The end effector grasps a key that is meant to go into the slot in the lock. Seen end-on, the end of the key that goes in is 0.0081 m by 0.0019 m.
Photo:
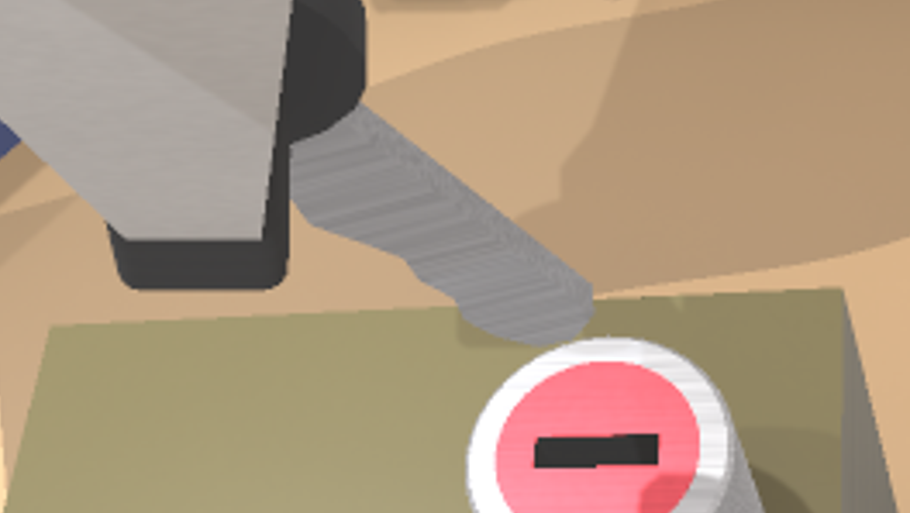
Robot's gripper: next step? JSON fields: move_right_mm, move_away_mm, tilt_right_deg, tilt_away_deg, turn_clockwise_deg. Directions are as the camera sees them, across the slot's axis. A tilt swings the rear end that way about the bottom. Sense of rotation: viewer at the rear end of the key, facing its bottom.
{"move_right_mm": -0.8, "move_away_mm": -0.1, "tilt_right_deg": 16, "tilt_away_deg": 5, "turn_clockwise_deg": 4}
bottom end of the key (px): [555, 328]
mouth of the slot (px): [596, 451]
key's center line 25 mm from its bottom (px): [345, 175]
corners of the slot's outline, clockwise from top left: [535, 437], [660, 433], [658, 466], [532, 469]
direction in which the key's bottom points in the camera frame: [0.51, 0.40, 0.76]
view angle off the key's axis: 33°
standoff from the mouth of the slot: 15.0 mm
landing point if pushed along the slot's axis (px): [607, 445]
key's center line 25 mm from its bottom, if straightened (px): [446, 83]
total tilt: 17°
